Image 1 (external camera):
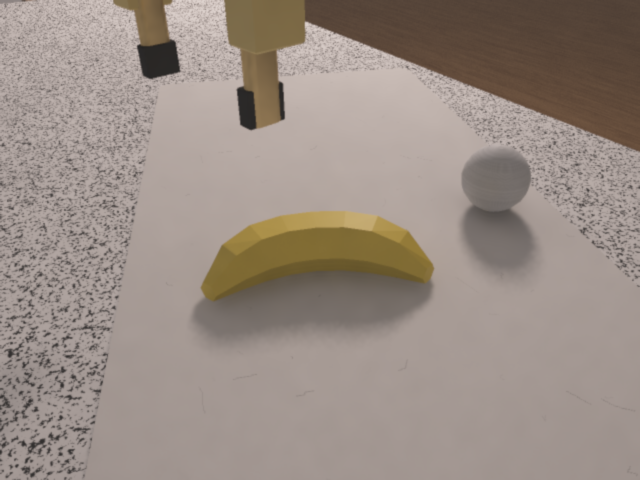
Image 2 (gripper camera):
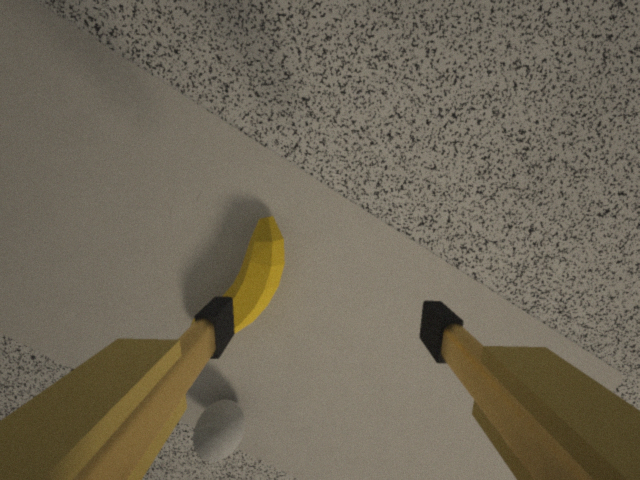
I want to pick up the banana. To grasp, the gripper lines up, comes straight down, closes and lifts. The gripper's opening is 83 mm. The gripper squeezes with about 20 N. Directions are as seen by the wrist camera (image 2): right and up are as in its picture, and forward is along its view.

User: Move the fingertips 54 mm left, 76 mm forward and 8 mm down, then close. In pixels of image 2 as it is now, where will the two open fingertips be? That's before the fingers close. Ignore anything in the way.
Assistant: [200, 293] and [307, 295]

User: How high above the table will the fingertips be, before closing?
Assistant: 6 mm

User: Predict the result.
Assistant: It's held firmly, and lifts cleanly.

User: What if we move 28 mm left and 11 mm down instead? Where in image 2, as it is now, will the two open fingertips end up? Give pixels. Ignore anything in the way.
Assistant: [170, 340] and [356, 344]
